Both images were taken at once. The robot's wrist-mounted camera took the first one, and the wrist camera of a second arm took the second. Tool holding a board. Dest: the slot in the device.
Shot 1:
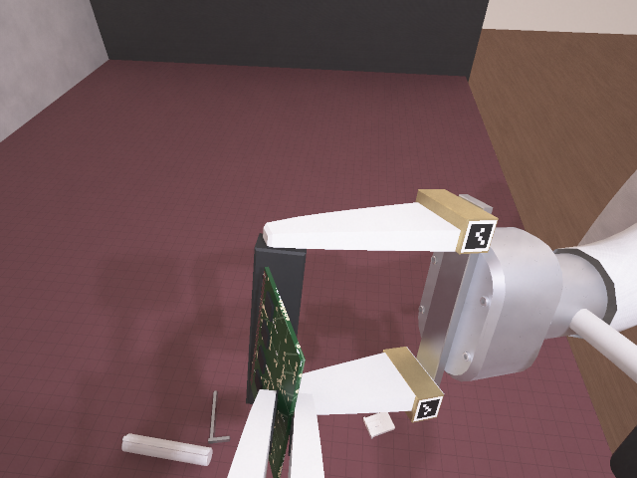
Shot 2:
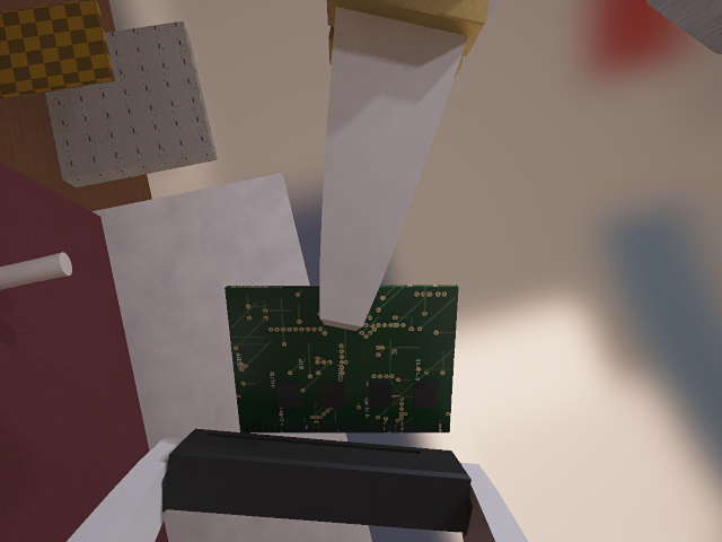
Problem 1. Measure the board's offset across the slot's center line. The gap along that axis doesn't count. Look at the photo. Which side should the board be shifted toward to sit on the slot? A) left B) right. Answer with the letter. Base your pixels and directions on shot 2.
A
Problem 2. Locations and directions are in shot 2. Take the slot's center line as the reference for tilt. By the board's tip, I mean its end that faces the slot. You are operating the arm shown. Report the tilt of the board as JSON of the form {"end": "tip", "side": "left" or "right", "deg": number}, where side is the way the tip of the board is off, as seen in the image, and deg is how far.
{"end": "tip", "side": "right", "deg": 6.5}
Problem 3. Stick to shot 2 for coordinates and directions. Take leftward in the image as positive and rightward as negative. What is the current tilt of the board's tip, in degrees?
-6.5°
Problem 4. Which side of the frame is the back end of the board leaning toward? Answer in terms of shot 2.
Left
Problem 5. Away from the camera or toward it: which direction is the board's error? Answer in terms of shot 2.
Away from the camera.
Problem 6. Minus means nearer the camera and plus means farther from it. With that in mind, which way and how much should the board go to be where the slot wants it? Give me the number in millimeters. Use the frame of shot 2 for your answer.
-1.3 mm
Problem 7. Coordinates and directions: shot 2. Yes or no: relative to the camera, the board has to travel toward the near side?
Yes
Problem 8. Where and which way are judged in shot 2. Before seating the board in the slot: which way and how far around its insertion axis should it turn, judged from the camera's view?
counterclockwise 2.2°
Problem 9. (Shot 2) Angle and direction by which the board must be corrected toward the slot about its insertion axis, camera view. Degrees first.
2.2° counterclockwise
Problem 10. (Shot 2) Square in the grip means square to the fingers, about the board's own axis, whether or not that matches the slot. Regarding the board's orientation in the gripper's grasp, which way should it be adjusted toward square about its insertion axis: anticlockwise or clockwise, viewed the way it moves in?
Anticlockwise
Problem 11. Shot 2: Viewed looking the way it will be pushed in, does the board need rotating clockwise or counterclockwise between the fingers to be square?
counterclockwise
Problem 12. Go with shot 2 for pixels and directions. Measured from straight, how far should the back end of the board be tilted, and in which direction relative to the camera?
20.4°, away from the camera
